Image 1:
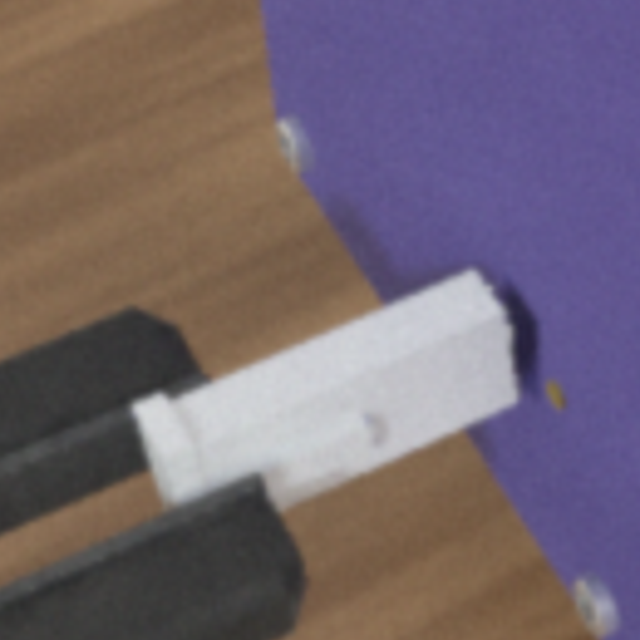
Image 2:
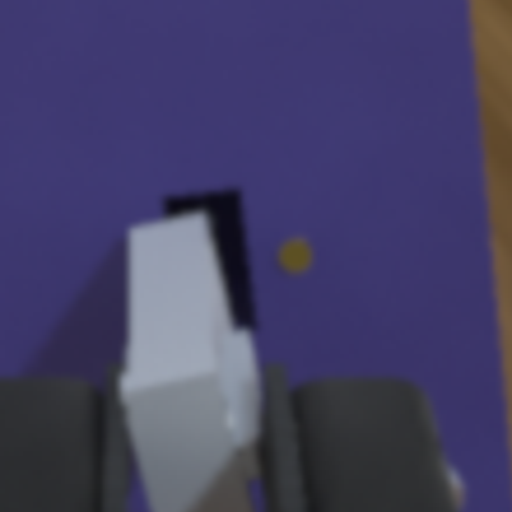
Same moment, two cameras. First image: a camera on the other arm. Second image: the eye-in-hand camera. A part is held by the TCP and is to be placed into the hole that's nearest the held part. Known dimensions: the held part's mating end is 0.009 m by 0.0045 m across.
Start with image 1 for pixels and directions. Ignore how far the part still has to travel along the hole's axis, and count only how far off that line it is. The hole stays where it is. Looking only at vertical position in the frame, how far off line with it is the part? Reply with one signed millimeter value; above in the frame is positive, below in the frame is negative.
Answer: +0.9 mm
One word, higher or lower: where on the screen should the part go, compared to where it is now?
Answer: lower
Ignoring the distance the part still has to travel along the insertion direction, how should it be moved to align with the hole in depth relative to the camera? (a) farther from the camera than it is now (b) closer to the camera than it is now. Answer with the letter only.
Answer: b
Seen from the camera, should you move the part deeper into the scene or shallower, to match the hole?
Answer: Shallower
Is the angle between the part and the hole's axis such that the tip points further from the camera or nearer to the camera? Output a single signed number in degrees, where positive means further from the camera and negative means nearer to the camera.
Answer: -2
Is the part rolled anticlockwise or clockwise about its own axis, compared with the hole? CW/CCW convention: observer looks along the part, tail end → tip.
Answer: anticlockwise
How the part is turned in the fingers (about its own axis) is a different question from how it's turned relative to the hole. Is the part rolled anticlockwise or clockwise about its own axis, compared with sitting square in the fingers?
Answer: anticlockwise
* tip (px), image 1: (499, 334)
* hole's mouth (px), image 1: (521, 339)
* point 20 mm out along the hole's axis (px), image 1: (243, 457)
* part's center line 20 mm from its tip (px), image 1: (223, 458)
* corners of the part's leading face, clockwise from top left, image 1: (477, 268), (507, 309), (521, 400), (491, 358)
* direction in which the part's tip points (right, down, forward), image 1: [0.85, -0.39, 0.35]
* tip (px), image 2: (184, 286)
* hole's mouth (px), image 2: (210, 264)
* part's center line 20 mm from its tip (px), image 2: (190, 436)
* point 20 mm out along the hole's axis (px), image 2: (220, 397)
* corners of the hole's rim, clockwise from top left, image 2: (160, 197), (240, 187), (258, 331), (180, 340)
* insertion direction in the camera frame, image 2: [0.00, -0.28, 0.96]
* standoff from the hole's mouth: 0.8 mm
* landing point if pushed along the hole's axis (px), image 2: (183, 281)
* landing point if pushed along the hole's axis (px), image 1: (510, 330)
